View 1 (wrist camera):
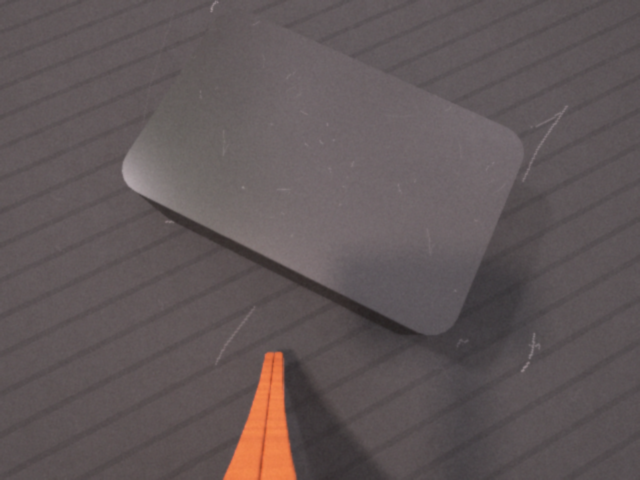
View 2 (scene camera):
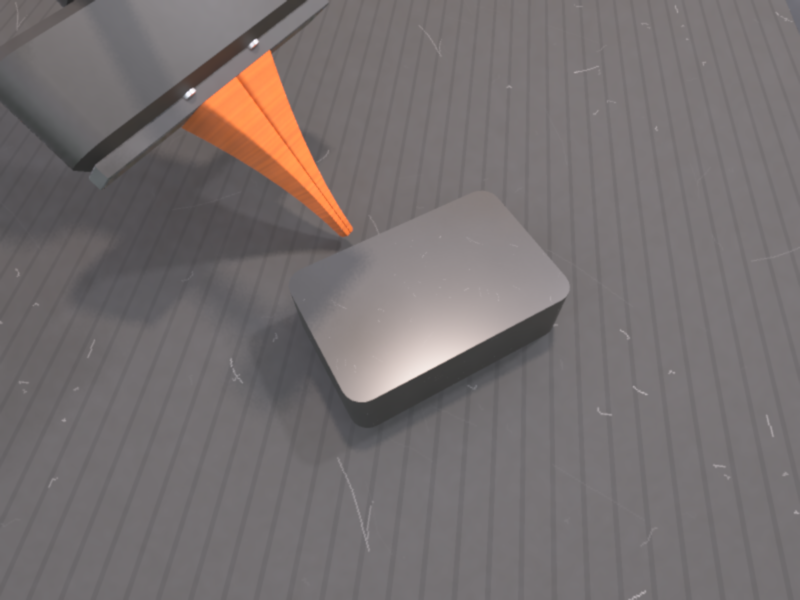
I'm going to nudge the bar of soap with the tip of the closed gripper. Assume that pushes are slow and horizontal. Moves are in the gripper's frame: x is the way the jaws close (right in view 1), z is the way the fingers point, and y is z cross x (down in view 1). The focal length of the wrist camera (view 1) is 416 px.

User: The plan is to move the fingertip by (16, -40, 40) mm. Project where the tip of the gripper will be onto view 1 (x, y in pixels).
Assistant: (327, 168)

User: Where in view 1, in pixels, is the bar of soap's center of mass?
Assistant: (324, 177)

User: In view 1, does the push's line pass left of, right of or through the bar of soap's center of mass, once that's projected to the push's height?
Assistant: Through it

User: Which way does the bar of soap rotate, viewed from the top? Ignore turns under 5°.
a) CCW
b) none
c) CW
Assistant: b
